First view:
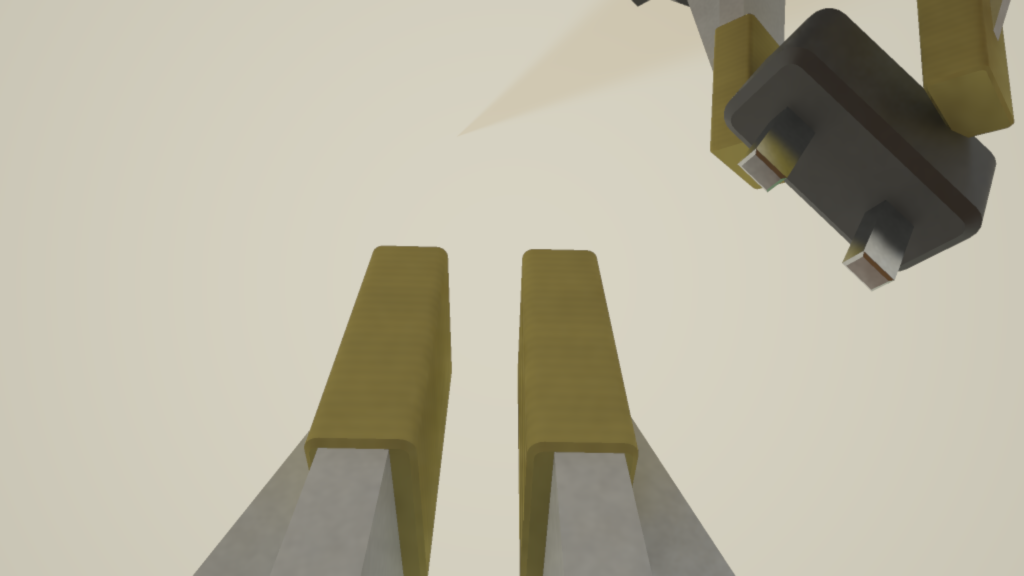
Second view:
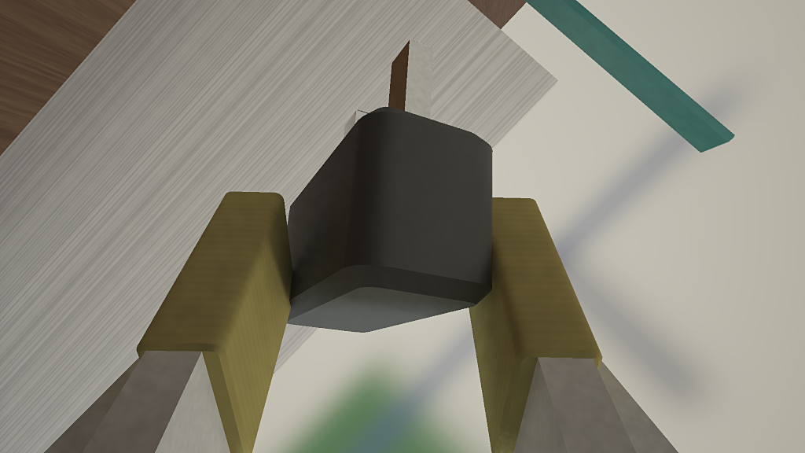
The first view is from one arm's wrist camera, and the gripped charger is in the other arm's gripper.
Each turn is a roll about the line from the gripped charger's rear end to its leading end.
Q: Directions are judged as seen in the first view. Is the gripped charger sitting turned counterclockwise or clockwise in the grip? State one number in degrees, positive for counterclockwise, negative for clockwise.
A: 25

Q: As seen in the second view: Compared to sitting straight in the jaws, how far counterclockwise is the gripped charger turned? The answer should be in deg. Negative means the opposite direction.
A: -25

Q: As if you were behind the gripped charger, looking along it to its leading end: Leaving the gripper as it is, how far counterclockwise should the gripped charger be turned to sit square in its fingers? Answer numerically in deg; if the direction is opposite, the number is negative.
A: 25
